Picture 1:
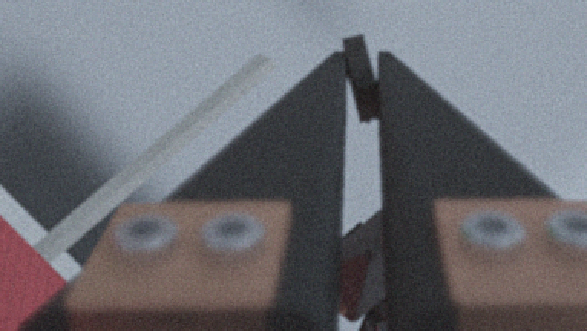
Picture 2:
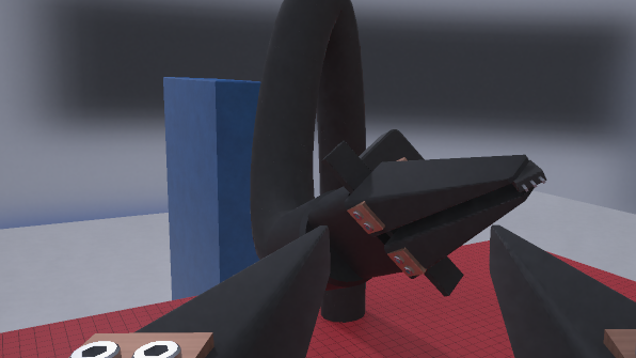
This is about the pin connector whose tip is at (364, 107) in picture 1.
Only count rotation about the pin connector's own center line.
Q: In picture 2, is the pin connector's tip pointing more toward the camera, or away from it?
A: Toward

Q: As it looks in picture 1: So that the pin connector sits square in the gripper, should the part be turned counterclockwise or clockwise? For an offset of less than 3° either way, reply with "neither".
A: Clockwise
